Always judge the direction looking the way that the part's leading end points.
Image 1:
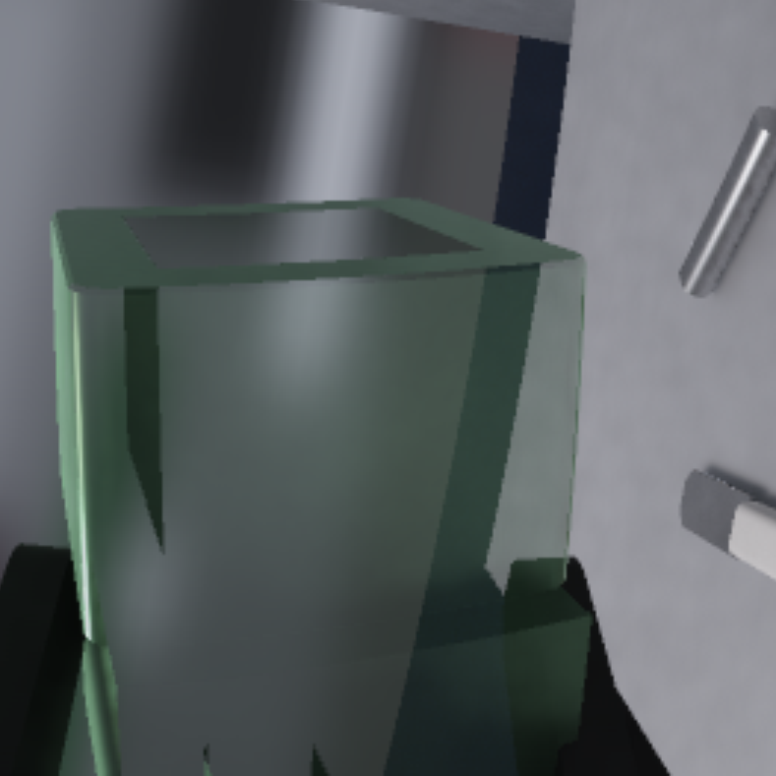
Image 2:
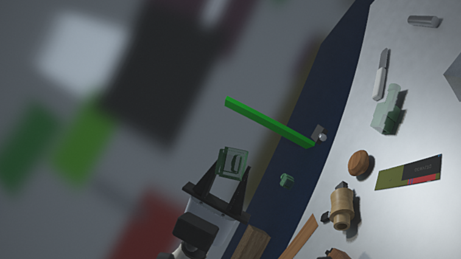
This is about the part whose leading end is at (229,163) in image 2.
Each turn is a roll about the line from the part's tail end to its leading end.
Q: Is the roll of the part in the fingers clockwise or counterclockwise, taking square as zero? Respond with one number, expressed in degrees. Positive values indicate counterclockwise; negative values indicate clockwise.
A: -15.5
